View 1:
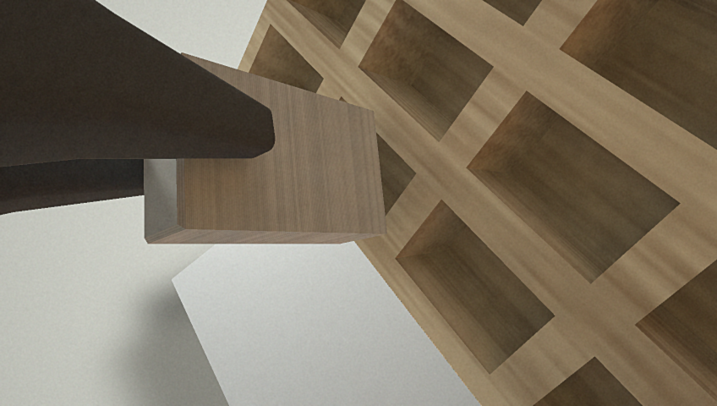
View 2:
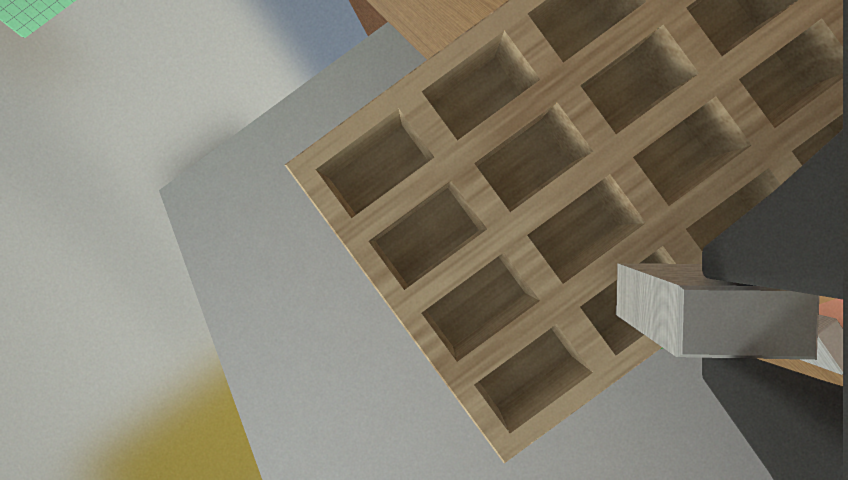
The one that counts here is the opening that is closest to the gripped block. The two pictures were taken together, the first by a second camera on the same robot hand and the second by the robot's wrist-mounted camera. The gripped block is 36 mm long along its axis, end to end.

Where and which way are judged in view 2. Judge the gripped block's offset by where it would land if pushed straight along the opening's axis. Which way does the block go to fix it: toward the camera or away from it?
Toward the camera, 3.7 mm.
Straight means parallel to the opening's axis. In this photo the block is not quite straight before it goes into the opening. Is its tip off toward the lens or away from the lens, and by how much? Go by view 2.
Away from the lens, 4°
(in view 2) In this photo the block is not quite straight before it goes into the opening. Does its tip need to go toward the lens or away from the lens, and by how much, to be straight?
Toward the lens, 4°
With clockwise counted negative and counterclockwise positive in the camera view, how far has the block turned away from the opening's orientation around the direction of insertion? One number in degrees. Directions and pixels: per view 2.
-36°
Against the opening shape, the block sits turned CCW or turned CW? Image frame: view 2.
CW
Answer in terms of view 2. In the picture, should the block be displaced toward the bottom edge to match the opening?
Yes
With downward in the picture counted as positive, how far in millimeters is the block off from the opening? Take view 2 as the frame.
-4.1 mm
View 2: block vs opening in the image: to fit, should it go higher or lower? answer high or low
low
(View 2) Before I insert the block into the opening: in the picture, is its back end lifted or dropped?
Dropped
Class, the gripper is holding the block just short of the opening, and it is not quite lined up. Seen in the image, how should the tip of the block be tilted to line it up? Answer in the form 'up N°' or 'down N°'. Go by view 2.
down 4°
